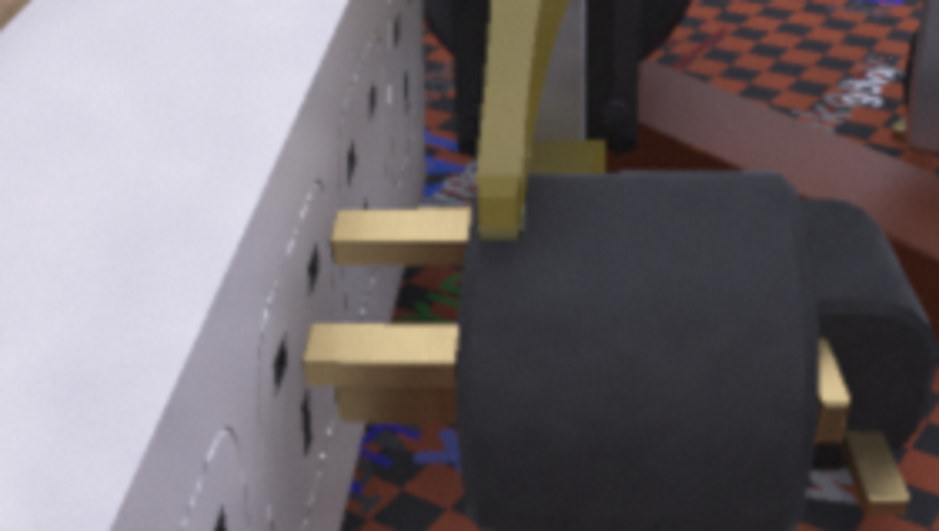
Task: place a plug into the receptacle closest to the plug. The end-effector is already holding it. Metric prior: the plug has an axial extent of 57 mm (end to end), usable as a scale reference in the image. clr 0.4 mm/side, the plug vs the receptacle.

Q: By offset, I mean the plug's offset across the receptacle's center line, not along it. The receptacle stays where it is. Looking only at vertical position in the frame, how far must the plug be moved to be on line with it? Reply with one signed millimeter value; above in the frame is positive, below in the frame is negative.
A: -3.7 mm

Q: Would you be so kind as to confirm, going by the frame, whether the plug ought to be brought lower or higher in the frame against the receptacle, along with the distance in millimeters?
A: Lower, 3.7 mm

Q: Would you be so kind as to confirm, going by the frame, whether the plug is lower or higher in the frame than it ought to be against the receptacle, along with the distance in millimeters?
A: Higher, 3.7 mm

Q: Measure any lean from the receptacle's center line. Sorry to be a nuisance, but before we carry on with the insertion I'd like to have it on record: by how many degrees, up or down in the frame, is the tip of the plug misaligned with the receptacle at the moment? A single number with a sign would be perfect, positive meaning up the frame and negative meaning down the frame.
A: -2°
